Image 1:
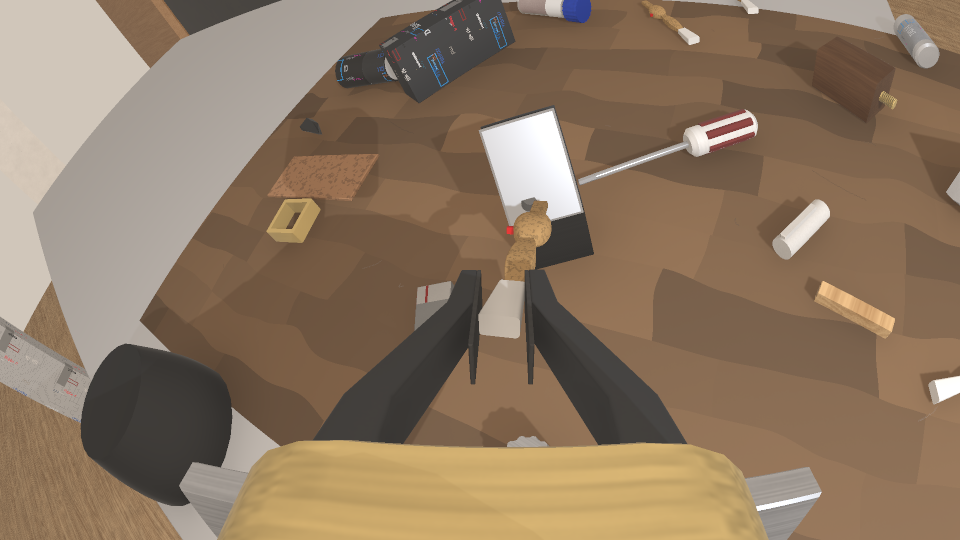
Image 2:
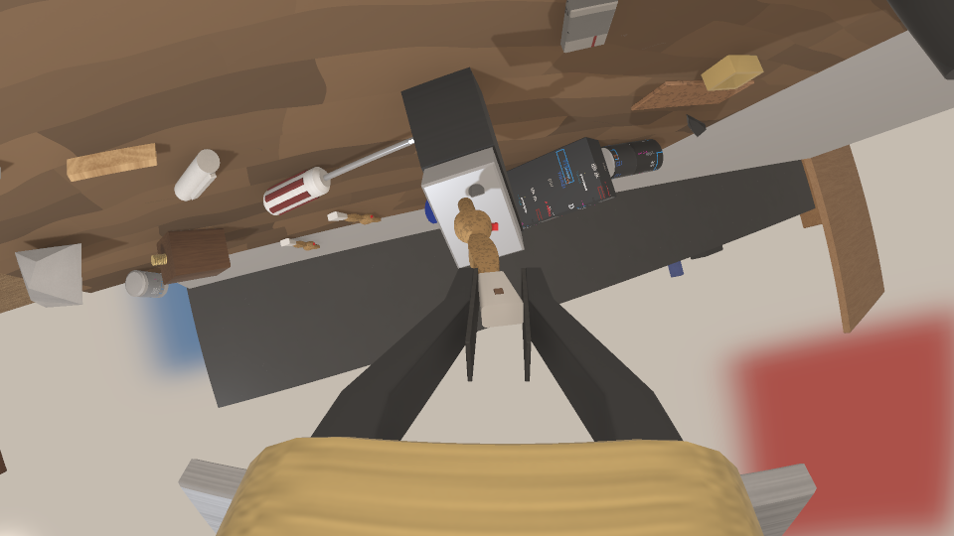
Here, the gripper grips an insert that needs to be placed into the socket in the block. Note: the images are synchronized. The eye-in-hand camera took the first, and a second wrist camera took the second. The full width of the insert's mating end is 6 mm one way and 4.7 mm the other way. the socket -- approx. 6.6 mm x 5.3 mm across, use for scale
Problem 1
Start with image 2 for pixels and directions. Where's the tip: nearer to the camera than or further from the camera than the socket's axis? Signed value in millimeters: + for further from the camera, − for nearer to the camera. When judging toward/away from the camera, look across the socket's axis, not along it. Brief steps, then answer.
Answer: Tip at [465, 204], socket at [476, 191]
Gap along the axis ≈ 8.4 mm
Pushed straight in, it lands at [465, 195]
Its miss has a component of 3.5 px further from the camera
Scale that way ≈ 2.18 px/mm
Offset = 3.5 / 2.18 = 1.6 mm
Final answer: 1.6
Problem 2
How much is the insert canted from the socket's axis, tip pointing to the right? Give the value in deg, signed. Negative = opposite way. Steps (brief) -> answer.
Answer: Tip at [465, 204]
50 mm back along its center line: [483, 257]
If it were straight, that would be at [464, 280]
The difference has a component of 19.1 px to the right
At about 3.33 px/mm, that's 19.1 / 3.33 = 5.7 mm
Its rear end leans asin(5.7 / 50) = 7° that way, so its tip points to the left
Final answer: -7
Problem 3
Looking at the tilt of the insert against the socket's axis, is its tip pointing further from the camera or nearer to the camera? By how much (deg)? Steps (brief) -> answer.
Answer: If it were straight, the insert would be seen about 28° from end-on
It's seen about 19° from end-on
Its rear end leans 28 - 19 = 9° nearer to the camera, so its tip points further from the camera
Final answer: 9° further
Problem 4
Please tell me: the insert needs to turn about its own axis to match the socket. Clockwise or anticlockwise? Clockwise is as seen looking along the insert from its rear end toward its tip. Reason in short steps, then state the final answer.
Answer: Across its tip, its midline runs from [457, 205] to [472, 203]
Matched to the socket, that would run from [458, 207] to [472, 201]
So it's rolled about 17° clockwise
Final answer: anticlockwise
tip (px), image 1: [540, 204]
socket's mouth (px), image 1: [529, 203]
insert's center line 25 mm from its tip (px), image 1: [532, 229]
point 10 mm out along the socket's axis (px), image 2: [476, 202]
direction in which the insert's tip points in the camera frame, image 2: [-0.13, -0.44, 0.89]
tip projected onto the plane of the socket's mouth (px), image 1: [540, 200]
